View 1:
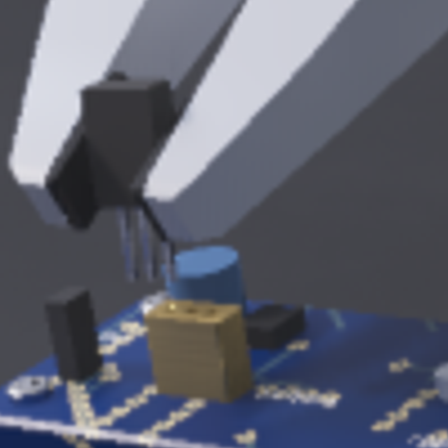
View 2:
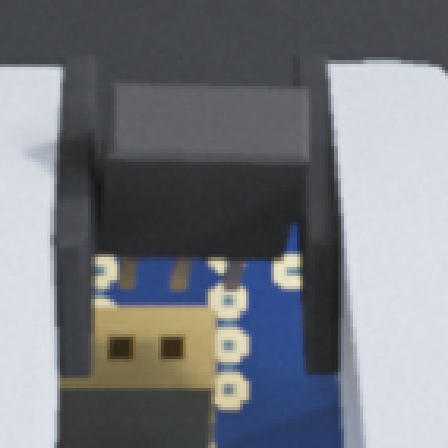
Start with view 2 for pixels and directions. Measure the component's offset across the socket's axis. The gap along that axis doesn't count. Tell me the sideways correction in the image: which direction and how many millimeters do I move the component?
Left, 2.8 mm

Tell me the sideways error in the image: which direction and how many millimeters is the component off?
Right, 2.8 mm

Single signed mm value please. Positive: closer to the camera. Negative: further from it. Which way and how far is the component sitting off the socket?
-1.6

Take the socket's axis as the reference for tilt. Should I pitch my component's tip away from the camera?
No.

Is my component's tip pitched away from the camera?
Yes.

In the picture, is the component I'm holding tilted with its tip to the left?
Yes

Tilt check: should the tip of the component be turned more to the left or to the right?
right

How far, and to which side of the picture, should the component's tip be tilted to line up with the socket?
3° to the right
